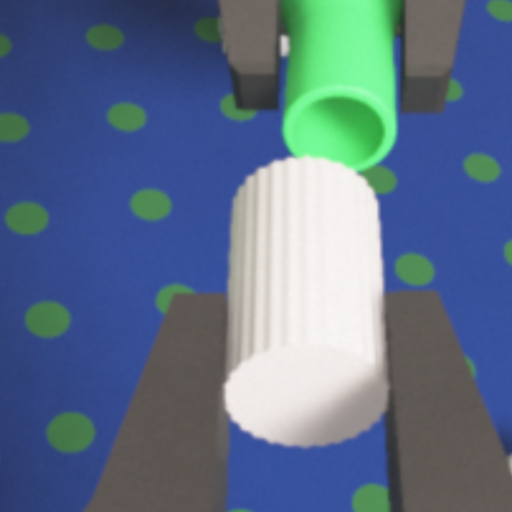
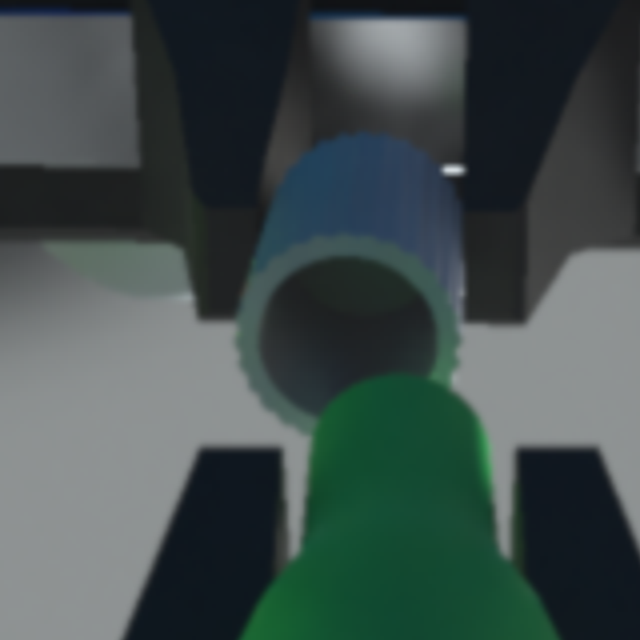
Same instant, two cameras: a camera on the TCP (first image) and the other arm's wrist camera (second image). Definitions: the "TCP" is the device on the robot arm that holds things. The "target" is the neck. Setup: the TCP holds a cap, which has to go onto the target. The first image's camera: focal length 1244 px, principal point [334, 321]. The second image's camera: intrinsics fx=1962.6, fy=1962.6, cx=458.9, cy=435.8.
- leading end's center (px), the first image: [304, 212]
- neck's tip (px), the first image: [339, 132]
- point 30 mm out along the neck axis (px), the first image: [336, 297]
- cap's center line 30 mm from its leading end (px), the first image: [306, 388]
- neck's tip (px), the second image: [399, 456]
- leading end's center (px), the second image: [348, 341]
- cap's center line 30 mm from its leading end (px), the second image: [366, 230]
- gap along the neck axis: 8.3 mm
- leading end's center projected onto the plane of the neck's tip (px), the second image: [345, 378]
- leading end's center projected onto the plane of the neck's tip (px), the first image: [306, 171]
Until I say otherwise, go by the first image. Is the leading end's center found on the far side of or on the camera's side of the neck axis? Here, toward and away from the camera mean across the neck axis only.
far side
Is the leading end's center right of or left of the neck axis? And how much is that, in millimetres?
left, 4.3 mm
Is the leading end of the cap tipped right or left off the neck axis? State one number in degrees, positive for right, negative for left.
-2.1
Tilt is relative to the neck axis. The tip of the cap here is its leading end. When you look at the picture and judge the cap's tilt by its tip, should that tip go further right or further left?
The tip should go further right.
